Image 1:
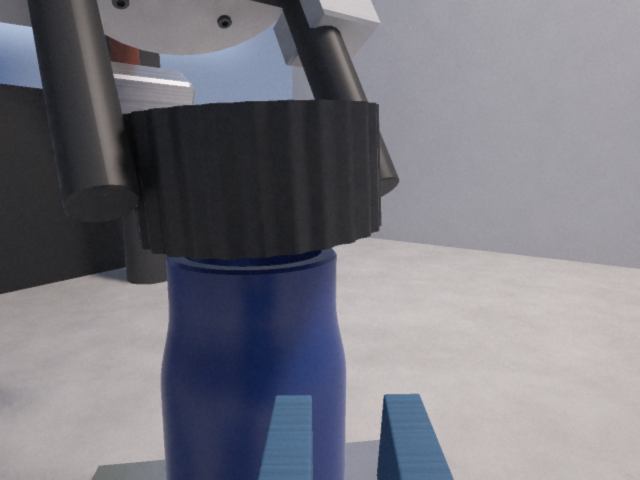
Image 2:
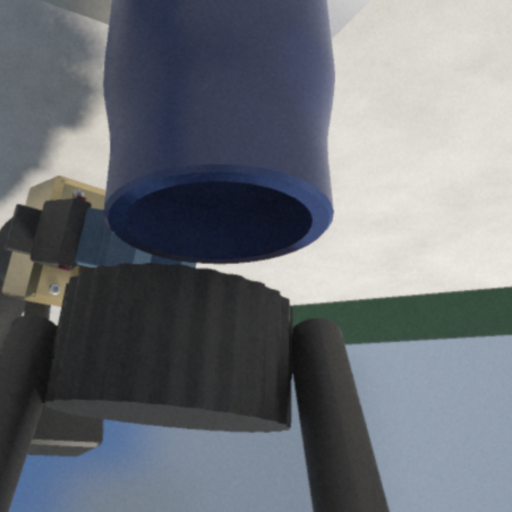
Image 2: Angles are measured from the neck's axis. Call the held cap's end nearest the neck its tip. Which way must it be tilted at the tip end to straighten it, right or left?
left

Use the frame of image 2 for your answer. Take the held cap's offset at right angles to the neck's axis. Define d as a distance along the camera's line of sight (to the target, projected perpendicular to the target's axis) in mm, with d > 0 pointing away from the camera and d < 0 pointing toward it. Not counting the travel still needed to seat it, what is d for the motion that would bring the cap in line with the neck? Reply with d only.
-25.5

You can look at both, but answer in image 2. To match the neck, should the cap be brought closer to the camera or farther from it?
Closer

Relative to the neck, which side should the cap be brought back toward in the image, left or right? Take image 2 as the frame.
Right
